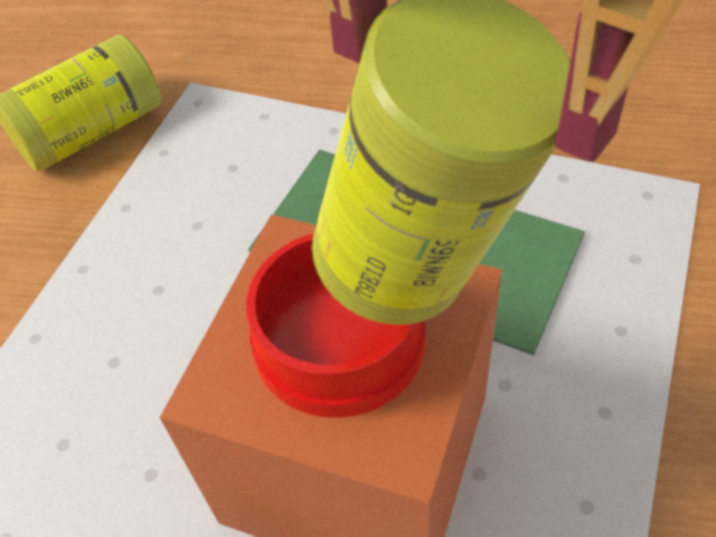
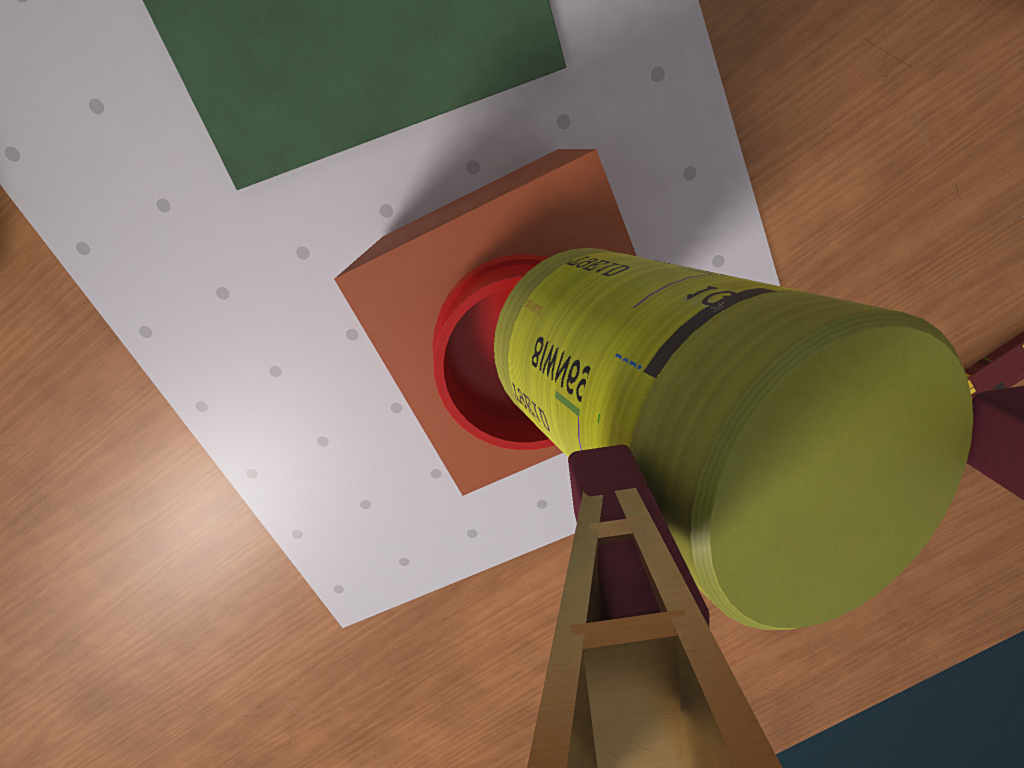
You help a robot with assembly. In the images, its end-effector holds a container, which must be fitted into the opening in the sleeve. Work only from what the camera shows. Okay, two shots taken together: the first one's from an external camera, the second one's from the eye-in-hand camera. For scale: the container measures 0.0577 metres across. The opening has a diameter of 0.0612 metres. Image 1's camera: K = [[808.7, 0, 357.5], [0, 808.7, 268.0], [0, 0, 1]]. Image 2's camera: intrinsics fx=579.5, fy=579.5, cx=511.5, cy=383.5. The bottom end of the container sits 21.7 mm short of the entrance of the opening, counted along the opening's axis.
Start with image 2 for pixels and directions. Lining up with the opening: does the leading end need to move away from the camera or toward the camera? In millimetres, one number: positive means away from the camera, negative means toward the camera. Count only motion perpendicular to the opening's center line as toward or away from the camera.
12

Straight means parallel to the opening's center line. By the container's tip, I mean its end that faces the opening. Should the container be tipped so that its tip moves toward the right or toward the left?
Its tip should move toward the right.

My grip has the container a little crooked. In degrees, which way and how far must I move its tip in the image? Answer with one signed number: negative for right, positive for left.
-16.7°

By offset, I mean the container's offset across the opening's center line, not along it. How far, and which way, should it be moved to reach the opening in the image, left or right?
19 mm left

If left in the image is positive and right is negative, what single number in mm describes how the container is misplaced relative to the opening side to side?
-19 mm

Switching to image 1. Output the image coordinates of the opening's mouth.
(332, 296)

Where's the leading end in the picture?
(389, 254)

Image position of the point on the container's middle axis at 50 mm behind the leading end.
(424, 179)

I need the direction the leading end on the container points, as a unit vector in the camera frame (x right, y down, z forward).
[-0.18, 0.46, 0.87]

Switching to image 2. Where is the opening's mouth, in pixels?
(527, 368)

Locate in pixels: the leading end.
(577, 339)

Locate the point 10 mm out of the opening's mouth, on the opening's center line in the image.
(529, 378)

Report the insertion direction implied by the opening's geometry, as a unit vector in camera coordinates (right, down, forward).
[-0.05, -0.38, 0.93]

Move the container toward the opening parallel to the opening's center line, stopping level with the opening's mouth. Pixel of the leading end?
(568, 320)

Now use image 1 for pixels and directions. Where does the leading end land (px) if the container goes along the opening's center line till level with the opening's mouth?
(391, 289)
